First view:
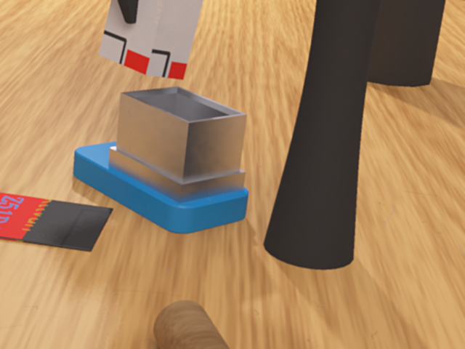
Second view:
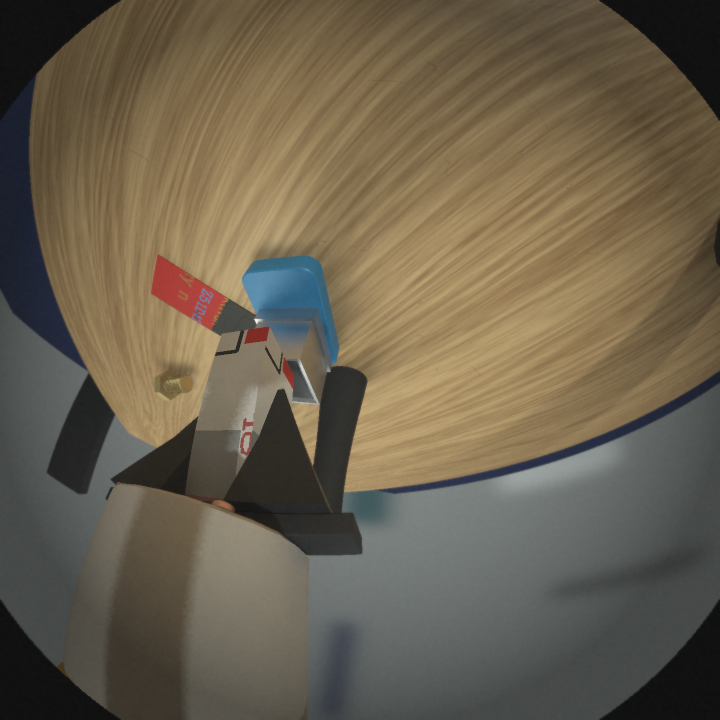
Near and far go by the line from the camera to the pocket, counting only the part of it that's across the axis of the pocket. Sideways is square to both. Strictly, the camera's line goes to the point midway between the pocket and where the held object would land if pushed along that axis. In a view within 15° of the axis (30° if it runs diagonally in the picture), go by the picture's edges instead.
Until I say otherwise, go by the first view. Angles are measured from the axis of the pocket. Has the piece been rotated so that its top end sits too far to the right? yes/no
yes
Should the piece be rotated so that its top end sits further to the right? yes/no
no
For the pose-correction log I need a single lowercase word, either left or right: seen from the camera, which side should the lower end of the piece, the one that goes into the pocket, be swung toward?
right
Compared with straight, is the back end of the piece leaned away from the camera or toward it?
Away from the camera
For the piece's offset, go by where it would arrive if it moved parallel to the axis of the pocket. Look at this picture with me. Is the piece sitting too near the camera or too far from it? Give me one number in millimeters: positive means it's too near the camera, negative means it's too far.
-27.6 mm
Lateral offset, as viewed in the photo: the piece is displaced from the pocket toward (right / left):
Left
